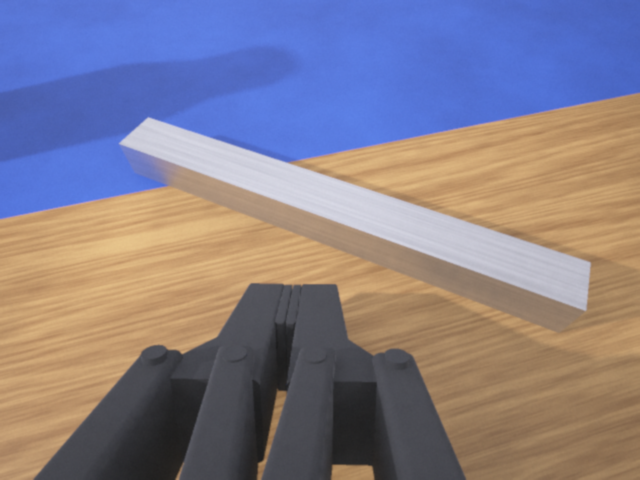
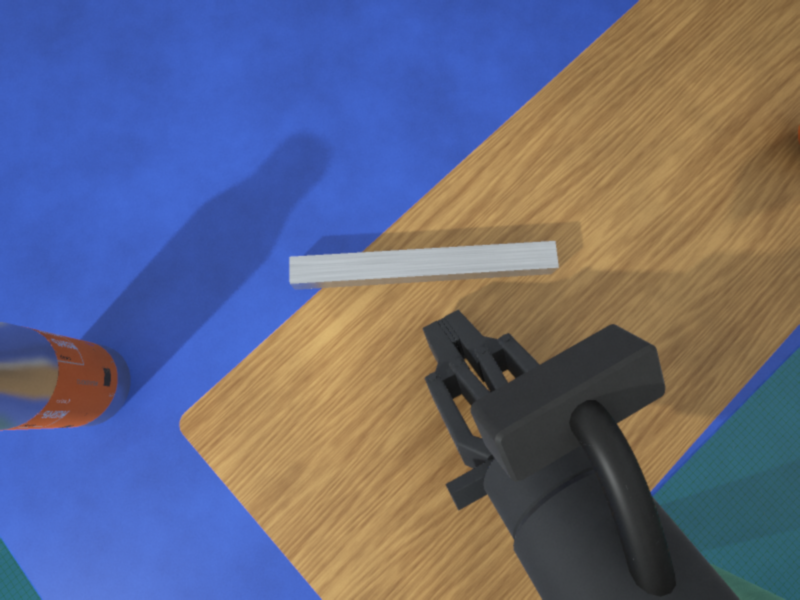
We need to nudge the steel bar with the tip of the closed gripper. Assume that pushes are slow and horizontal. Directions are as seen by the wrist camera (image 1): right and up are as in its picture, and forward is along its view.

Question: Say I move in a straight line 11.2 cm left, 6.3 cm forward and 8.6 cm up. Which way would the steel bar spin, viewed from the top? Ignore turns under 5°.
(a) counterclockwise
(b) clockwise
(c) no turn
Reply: c

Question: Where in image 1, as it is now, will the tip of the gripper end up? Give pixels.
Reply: (51, 94)

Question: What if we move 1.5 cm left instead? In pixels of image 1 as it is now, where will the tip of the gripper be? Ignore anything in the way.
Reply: (239, 315)

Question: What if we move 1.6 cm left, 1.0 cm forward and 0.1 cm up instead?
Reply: (245, 306)
